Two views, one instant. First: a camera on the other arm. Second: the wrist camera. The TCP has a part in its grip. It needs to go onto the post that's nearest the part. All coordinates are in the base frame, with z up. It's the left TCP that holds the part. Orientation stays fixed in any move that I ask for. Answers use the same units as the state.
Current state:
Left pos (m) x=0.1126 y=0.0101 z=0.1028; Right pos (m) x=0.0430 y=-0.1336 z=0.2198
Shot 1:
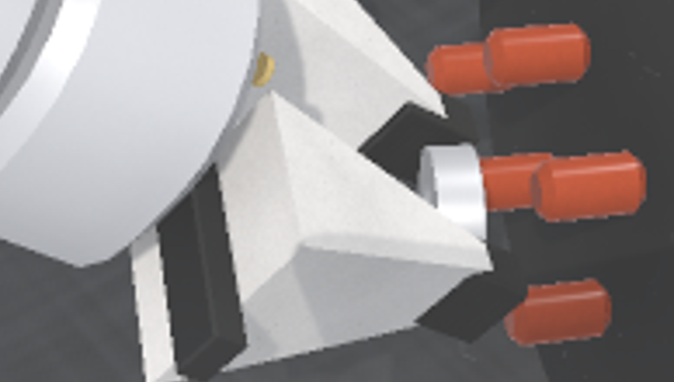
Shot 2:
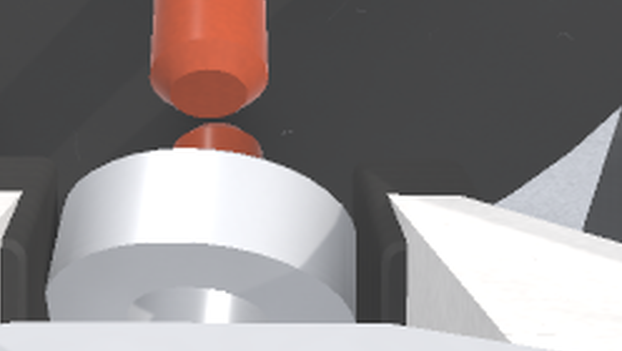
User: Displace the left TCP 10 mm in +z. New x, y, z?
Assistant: x=0.1126 y=0.0101 z=0.1128
